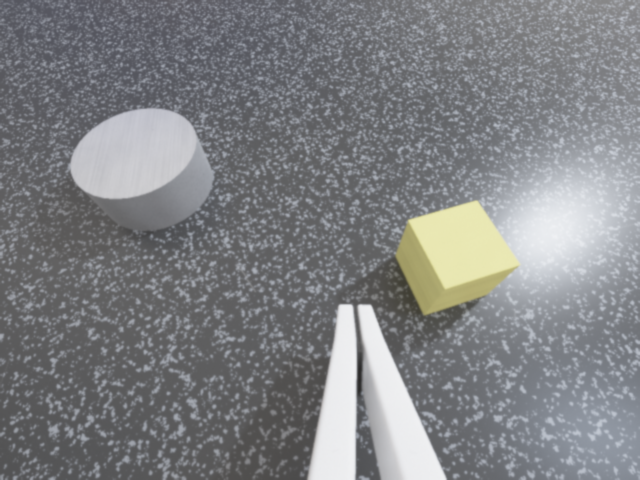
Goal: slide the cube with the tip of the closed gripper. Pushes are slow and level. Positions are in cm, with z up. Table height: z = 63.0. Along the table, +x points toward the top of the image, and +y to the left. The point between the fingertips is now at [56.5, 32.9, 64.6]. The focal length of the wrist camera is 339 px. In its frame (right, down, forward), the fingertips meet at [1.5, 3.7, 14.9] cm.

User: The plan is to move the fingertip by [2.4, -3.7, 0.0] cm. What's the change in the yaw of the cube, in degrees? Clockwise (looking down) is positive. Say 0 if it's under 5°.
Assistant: 0

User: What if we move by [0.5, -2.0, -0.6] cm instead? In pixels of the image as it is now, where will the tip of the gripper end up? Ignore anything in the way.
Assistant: [396, 317]

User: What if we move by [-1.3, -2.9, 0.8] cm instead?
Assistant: [429, 351]
